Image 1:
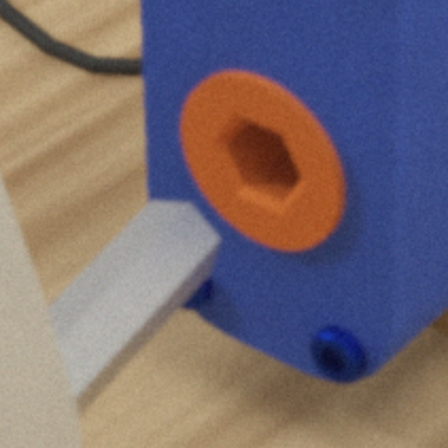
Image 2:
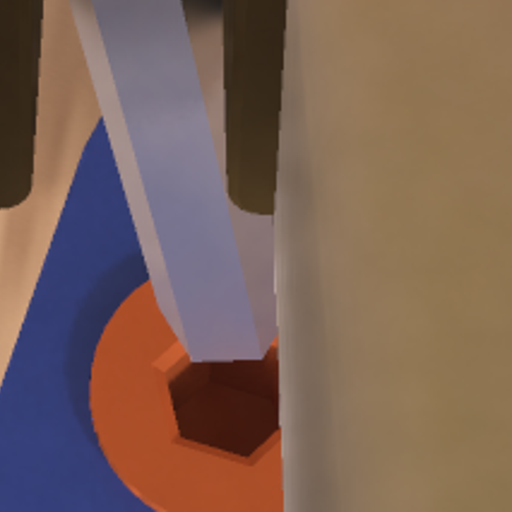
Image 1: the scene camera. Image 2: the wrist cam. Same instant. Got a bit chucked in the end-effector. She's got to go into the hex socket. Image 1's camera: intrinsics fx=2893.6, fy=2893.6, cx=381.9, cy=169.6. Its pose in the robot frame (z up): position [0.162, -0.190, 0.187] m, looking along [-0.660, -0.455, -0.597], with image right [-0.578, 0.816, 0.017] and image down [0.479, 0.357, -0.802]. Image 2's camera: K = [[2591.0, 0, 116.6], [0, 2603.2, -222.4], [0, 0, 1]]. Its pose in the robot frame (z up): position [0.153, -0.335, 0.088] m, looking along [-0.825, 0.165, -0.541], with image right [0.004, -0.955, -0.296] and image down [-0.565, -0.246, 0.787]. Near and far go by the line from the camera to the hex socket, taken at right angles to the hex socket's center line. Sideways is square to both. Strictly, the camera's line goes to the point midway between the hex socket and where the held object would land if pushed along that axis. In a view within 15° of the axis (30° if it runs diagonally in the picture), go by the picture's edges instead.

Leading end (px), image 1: (184, 233)
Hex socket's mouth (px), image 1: (258, 164)
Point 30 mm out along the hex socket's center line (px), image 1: (50, 328)
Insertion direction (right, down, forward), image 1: [0.58, -0.48, 0.66]
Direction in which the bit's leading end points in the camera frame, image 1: [0.45, -0.52, 0.72]
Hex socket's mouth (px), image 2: (230, 387)
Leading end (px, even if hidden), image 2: (227, 307)
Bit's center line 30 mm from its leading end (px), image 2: (169, 66)
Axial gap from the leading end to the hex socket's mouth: 12 mm
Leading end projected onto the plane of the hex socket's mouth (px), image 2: (220, 380)
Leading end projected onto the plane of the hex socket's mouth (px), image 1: (264, 169)

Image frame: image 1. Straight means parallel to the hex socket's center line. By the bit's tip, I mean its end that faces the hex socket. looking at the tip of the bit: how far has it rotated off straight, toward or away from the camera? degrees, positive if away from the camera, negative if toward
+5.7°

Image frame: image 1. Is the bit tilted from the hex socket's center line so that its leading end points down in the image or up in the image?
Up

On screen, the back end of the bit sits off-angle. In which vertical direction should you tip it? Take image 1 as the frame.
Up

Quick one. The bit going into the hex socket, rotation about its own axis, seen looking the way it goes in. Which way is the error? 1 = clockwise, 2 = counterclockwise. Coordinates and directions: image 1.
2

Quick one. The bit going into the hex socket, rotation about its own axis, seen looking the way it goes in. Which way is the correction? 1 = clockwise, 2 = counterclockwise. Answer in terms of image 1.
1

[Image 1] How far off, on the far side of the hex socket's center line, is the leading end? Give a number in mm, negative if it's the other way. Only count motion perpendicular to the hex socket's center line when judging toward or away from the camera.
0

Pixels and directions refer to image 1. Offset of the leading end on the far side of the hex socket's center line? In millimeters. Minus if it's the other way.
0

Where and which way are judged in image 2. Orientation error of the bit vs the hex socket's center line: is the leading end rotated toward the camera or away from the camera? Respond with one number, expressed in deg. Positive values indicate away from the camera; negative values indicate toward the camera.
-1.1
